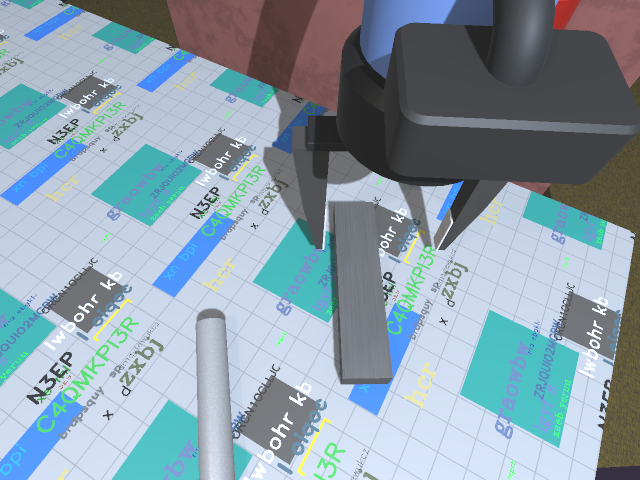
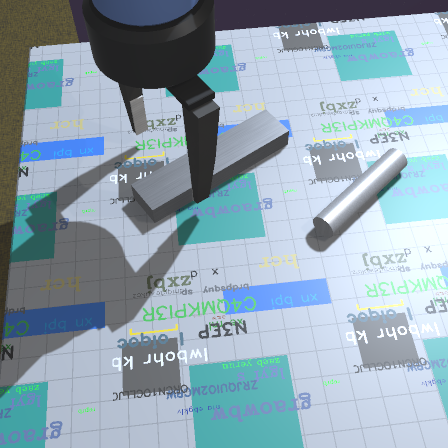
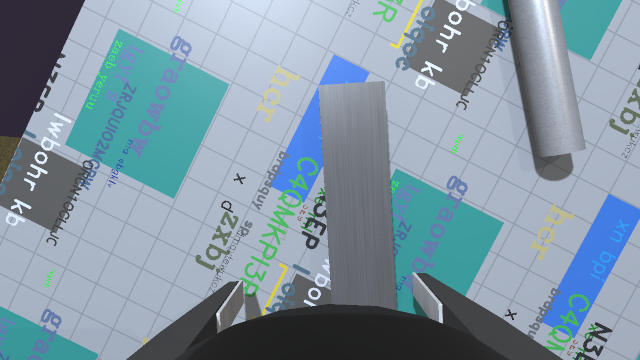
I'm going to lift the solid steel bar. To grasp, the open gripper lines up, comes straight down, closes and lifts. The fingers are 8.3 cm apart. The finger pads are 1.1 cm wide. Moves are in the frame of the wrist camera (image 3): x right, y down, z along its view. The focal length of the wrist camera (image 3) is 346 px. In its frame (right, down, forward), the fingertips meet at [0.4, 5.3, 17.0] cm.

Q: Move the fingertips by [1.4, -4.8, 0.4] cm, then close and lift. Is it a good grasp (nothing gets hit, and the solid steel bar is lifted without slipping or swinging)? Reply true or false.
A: true
